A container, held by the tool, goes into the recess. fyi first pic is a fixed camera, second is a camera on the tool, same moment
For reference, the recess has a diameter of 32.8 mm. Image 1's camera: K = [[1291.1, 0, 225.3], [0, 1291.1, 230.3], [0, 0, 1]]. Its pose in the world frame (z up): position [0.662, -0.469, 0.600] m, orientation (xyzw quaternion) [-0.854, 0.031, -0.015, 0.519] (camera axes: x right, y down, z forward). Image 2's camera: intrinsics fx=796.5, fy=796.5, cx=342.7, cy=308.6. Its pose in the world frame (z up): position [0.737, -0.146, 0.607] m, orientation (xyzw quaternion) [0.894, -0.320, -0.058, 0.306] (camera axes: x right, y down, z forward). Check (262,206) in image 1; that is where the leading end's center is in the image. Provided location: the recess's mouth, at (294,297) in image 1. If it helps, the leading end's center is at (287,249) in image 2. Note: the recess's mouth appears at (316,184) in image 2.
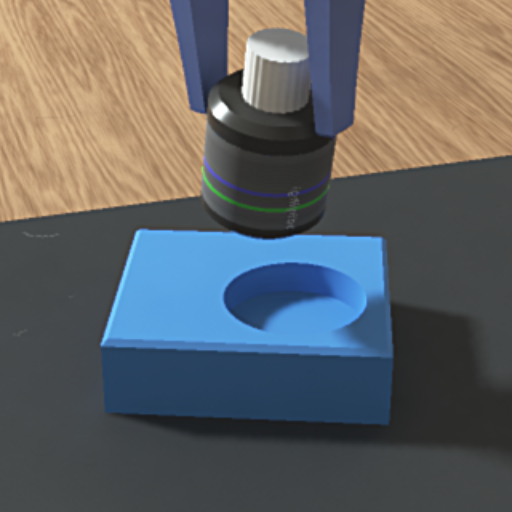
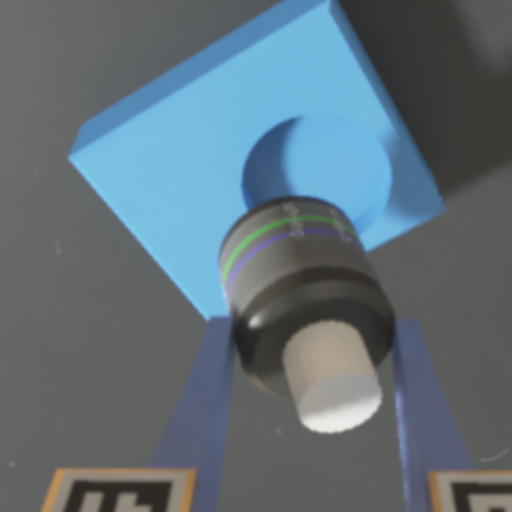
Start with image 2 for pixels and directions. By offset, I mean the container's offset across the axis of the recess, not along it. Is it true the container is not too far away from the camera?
No
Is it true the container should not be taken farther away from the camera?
Yes
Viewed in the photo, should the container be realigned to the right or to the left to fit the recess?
Right
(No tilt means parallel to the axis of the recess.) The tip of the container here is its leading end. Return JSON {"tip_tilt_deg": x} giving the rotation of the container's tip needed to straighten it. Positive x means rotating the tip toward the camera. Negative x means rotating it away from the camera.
{"tip_tilt_deg": -7}
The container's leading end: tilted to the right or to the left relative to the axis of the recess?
Left
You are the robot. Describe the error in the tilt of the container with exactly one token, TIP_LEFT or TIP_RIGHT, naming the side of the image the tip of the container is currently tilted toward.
TIP_LEFT
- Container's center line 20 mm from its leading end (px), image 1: (271,131)
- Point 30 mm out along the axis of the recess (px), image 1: (297,178)
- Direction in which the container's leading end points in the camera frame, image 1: [-0.07, 0.79, 0.61]
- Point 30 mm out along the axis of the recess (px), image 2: (327,258)
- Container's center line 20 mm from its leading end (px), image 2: (310,316)
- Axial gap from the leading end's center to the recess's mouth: 22.1 mm
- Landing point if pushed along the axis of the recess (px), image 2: (283,196)
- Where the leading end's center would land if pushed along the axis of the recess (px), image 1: (262,292)
